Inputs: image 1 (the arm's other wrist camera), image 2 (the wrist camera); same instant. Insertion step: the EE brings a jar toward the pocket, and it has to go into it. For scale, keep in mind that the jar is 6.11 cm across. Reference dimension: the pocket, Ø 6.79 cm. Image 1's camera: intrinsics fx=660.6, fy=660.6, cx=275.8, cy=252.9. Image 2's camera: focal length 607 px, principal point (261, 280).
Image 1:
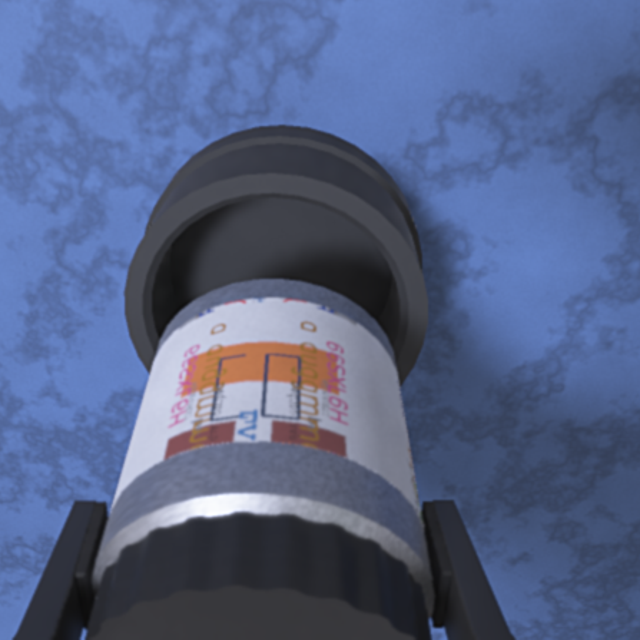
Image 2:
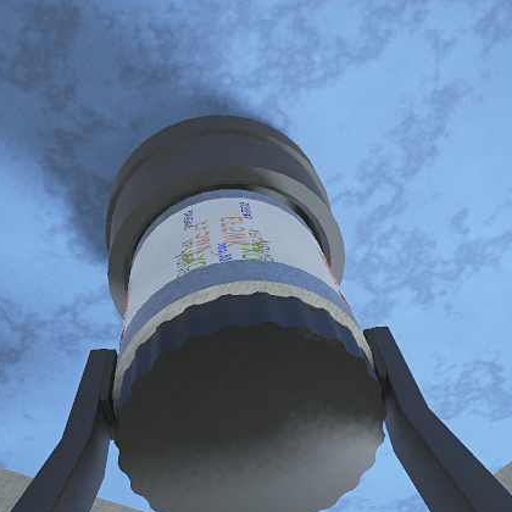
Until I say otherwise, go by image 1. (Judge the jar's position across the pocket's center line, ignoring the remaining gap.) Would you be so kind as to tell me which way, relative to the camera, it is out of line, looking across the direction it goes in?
Away from the camera
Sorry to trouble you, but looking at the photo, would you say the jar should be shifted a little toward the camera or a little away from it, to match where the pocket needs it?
toward
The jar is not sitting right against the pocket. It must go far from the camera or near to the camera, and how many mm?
Near to the camera, by 8 mm.
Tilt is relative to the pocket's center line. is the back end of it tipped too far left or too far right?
right
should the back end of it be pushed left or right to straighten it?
left
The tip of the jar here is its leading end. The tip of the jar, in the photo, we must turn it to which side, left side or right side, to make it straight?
right
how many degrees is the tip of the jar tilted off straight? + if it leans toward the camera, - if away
+7°
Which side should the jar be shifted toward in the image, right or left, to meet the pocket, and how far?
Left, 2 mm
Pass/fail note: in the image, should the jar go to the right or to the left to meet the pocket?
To the left
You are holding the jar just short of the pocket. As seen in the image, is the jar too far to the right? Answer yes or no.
Yes
